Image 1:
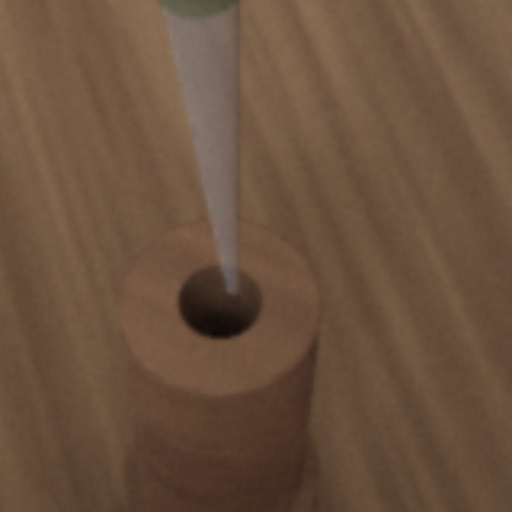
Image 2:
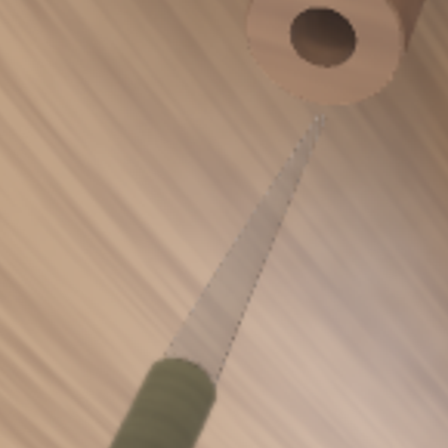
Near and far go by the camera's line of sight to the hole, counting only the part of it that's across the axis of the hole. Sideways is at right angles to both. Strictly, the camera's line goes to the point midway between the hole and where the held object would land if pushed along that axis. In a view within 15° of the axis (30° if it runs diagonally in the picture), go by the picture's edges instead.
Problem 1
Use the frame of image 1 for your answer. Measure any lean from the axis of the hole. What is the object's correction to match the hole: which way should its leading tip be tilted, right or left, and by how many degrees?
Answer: Left, 3 degrees
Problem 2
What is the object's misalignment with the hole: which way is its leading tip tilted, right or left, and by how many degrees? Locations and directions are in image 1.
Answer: Right, 3 degrees
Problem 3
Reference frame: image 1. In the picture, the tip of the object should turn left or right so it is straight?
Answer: left
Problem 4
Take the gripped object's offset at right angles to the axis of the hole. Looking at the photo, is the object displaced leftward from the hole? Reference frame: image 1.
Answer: No
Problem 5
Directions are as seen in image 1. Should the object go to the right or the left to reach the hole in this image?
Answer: The left
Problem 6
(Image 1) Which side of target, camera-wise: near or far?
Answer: Near.
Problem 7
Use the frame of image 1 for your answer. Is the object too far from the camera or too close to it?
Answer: Too close to the camera, by 5 mm.
